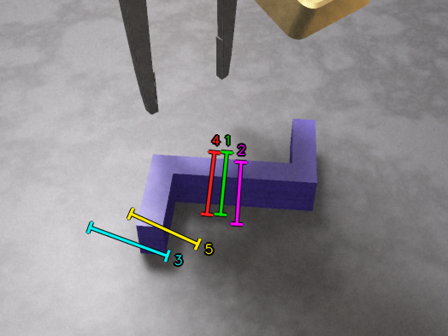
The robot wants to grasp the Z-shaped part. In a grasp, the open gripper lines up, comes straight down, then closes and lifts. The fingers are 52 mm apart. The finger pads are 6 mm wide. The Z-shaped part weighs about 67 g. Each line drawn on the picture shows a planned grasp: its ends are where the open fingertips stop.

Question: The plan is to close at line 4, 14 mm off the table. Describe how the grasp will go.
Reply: It's held firmly, and lifts cleanly.
